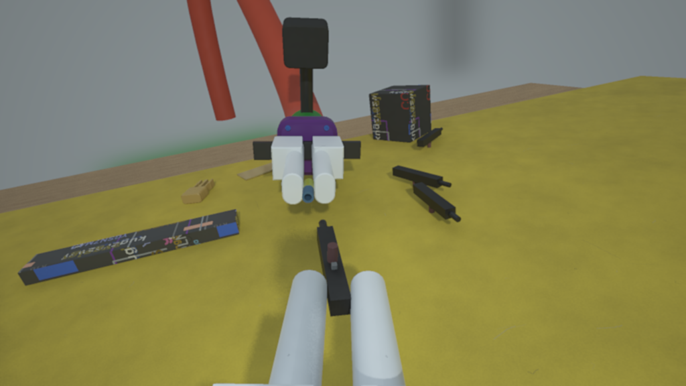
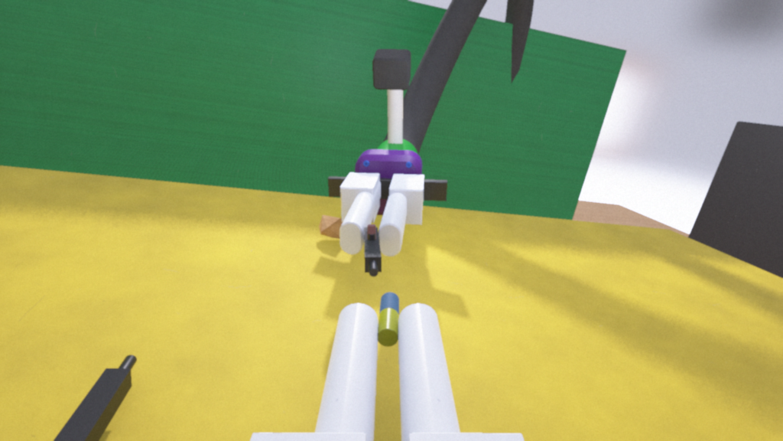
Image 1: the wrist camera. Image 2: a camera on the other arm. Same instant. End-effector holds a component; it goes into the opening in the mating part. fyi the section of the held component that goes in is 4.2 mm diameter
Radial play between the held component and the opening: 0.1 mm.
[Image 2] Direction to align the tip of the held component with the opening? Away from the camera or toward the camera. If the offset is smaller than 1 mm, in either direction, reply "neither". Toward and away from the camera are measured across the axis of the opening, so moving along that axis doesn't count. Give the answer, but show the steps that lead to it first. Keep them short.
Image 2: leading end at (373, 272), opening at (389, 300)
Image 1: leading end at (322, 222), opening at (307, 197)
Let g be the gap along the axis, d the offset away from image 2's camera, and s the offset to the right in image 2
s ≈ -8.1 mm
In image 2 it looks 11.9 mm out along the axis: 0.52 g - 0.85 d - 0.04 s = 11.9
In image 1 it looks 13.0 mm out along the axis: 0.39 g + 0.91 d + 0.16 s = 13.0
Solving: g = 28.2 mm, d = 3.6 mm
Answer: toward
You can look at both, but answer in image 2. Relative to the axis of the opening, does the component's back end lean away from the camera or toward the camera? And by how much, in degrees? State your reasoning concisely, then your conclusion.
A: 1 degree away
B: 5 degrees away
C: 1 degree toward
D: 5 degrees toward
Leading end at (373, 272)
50 mm back along its center line: (371, 239)
If it were straight, that would be at (379, 232)
The difference has a component of 7.0 px away from the camera
At about 1.6 px/mm, that's 7.0 / 1.6 = 4.4 mm
Its back end leans asin(4.4 / 50) = 5° that way, so its leading end points toward the camera
Answer: B
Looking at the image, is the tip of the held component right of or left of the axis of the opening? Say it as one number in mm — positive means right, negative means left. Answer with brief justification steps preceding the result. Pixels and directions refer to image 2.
Leading end at (373, 272), opening at (389, 300)
Gap along the axis ≈ 28.4 mm
Pushed straight in, it lands at (368, 306)
Its miss has a component of 20.7 px left
Scale that way ≈ 2.54 px/mm
Offset = 20.7 / 2.54 = 8.1 mm
Answer: -8.1
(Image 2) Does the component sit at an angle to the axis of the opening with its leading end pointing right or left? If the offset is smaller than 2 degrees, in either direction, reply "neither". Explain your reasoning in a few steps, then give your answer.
Leading end at (373, 272)
50 mm back along its center line: (371, 239)
If it were straight, that would be at (379, 232)
The difference has a component of 7.9 px left
At about 1.73 px/mm, that's 7.9 / 1.73 = 4.6 mm
Its back end leans asin(4.6 / 50) = 5° that way, so its leading end points right
Answer: right
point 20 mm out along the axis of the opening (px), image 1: (307, 211)
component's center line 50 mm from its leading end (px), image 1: (336, 286)
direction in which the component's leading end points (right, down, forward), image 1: [-0.16, -0.44, 0.88]
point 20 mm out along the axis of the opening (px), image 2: (391, 276)
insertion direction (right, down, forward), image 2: [-0.03, 0.34, -0.94]
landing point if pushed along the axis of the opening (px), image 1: (322, 201)
